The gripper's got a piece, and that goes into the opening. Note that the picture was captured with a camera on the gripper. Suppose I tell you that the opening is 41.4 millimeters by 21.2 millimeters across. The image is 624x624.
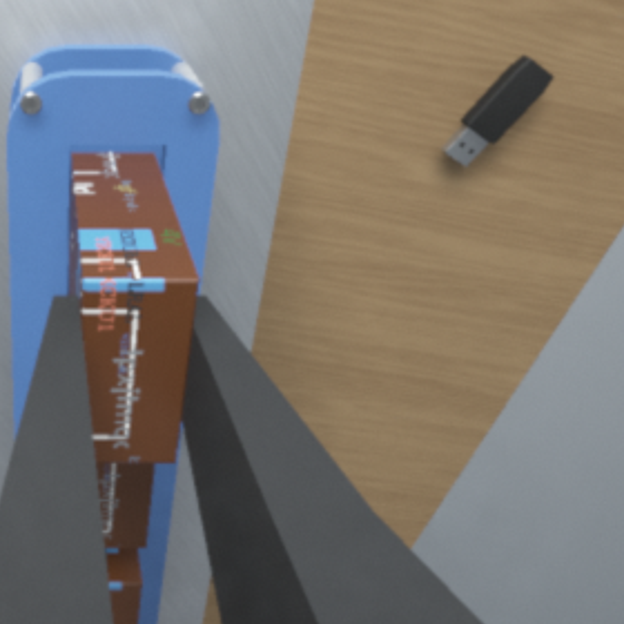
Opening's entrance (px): [113, 231]
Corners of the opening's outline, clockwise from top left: [69, 145], [166, 145], [151, 307], [66, 307]
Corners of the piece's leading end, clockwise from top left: [73, 153], [151, 153], [140, 301], [69, 301]
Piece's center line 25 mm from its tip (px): [117, 283]
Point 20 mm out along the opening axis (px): [121, 272]
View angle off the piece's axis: 25.5 deg
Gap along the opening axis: 1.1 mm
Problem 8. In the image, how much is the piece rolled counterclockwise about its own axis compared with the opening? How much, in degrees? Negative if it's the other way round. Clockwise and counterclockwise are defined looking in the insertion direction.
0.0
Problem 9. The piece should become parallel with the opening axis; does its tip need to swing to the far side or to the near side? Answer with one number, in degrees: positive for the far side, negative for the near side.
0.0
